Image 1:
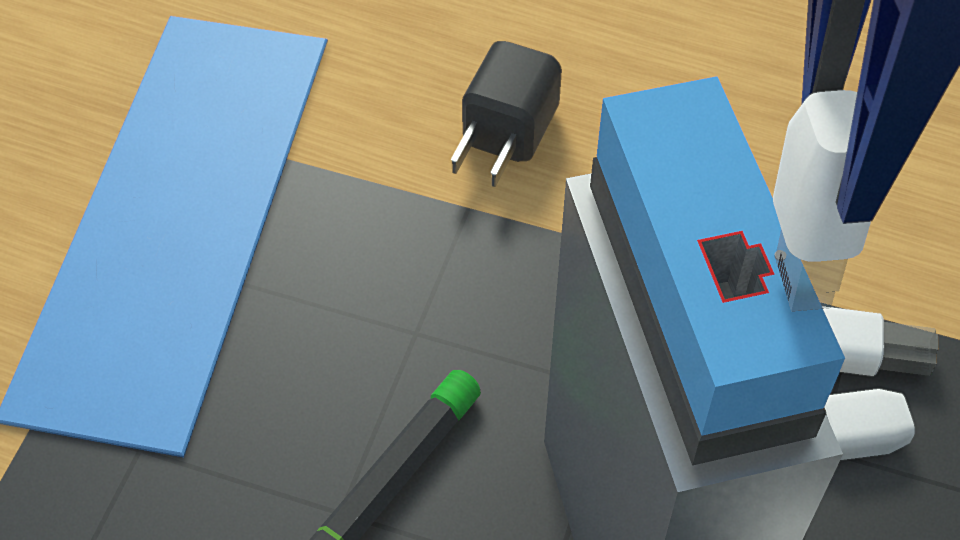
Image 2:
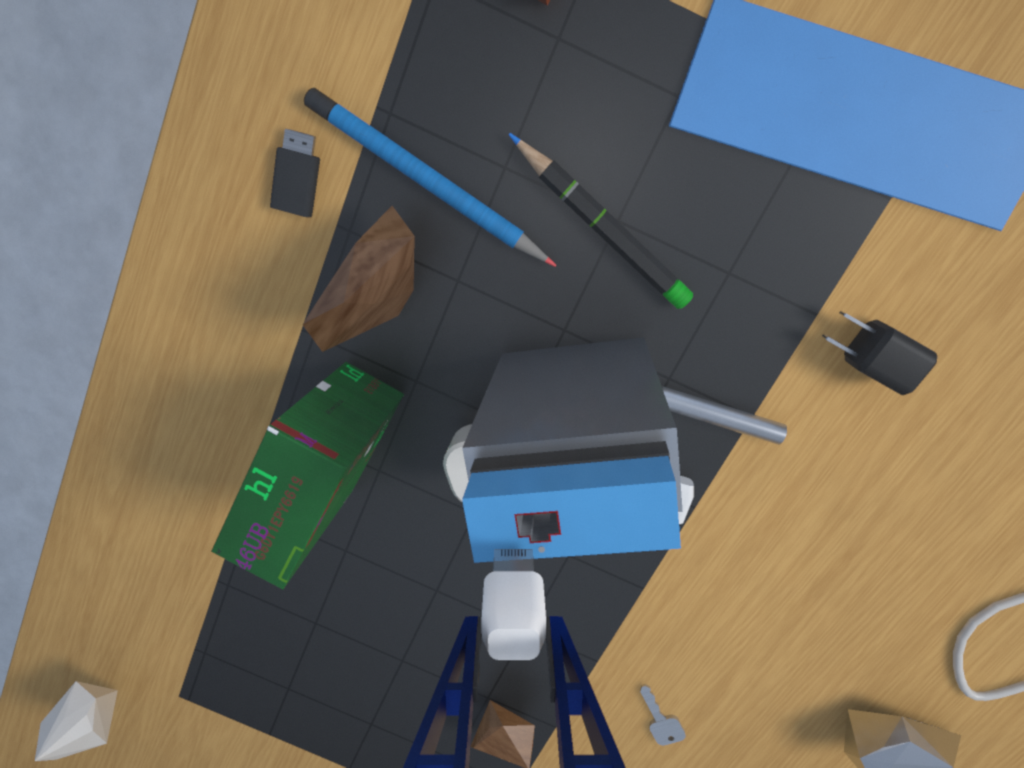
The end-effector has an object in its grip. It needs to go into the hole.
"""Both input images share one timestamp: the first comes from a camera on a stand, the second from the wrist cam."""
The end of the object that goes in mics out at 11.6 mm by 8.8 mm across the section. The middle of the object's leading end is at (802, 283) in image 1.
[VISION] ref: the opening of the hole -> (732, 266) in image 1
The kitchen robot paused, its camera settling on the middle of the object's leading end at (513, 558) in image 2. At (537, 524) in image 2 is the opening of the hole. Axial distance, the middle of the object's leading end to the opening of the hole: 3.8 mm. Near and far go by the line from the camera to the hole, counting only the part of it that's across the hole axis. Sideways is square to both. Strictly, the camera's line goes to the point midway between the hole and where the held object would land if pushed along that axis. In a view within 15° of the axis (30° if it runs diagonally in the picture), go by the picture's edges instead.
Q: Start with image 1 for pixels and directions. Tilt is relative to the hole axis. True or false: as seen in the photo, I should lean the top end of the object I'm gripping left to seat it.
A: False
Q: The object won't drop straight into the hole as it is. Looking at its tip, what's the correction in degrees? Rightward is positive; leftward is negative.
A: -3°
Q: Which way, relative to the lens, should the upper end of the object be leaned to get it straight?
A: Toward the lens
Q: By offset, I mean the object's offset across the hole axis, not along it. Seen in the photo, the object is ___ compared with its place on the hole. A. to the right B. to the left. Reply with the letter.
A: A
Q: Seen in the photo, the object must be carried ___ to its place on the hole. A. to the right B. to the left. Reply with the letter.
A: B
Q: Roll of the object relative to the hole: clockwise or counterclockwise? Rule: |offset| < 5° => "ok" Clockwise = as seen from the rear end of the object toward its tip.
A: clockwise
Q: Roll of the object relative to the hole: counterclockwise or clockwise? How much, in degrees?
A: 8° clockwise
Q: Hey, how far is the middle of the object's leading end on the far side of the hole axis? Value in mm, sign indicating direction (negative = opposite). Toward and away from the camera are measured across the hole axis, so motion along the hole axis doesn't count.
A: -2
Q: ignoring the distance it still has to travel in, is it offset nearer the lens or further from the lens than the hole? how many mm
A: nearer the lens, 2 mm
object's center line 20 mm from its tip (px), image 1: (822, 201)
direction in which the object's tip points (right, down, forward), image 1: [0.02, 0.64, 0.77]
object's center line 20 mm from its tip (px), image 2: (513, 599)
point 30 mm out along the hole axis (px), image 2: (530, 585)
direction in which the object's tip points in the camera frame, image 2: [0.00, -0.31, 0.95]
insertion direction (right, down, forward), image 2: [0.10, -0.32, 0.94]
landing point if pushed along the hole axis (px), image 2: (514, 551)
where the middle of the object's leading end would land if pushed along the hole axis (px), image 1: (798, 295)
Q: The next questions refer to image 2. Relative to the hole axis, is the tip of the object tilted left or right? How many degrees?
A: 6° left
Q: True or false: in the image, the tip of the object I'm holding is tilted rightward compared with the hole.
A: False
